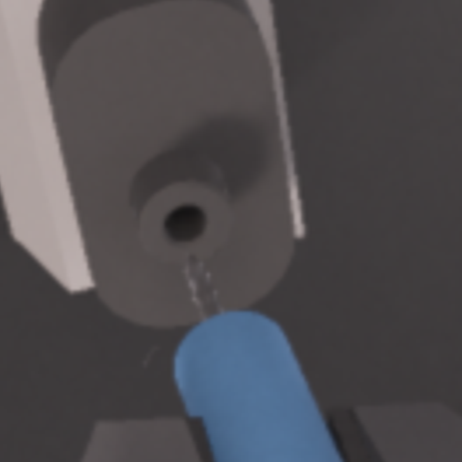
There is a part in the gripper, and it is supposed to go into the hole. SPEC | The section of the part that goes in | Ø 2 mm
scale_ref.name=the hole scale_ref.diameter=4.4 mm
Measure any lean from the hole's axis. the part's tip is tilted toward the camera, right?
no
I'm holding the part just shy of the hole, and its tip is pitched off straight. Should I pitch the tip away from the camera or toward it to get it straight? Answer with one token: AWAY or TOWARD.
TOWARD
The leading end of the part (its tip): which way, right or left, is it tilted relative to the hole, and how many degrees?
Left, 3°
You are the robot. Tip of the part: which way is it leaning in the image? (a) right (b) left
b
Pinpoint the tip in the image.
(188, 254)
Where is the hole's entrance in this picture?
(186, 225)
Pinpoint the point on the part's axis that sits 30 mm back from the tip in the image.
(255, 421)
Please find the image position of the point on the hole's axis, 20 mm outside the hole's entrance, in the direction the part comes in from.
(220, 336)
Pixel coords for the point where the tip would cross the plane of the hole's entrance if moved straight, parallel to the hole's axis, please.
(180, 225)
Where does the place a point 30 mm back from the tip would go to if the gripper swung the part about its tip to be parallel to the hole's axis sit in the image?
(242, 437)
